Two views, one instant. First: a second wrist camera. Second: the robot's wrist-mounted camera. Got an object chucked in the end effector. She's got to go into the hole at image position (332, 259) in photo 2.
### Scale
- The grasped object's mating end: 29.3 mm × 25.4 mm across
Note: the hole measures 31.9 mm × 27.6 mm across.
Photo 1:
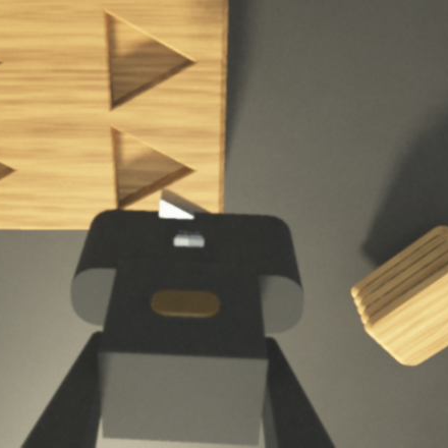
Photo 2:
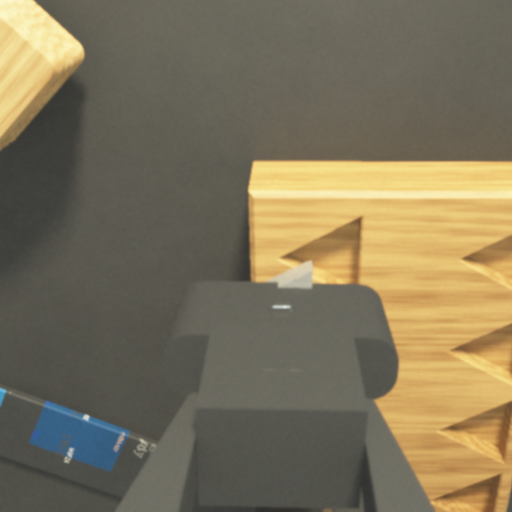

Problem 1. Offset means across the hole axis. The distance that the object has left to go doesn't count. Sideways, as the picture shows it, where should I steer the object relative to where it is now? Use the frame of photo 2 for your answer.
Further right
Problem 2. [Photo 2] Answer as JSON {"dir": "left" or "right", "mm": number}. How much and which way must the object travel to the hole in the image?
{"dir": "right", "mm": 17}
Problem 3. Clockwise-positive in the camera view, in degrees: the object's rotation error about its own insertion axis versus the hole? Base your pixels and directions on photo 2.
1.6°
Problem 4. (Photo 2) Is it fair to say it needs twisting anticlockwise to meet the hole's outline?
Yes
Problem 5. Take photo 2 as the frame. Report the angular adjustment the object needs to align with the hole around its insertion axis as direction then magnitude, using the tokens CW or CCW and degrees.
CCW 1.6
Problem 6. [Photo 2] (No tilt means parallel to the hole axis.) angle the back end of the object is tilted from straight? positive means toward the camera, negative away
+2.6°
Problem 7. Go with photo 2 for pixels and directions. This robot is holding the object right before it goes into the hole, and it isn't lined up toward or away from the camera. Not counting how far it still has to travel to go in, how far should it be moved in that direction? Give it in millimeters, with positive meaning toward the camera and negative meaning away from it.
-4 mm
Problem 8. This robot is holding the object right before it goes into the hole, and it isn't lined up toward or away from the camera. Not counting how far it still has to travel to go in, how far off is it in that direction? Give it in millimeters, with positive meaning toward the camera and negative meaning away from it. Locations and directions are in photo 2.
+4 mm
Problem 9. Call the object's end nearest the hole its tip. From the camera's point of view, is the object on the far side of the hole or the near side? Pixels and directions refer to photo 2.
The near side
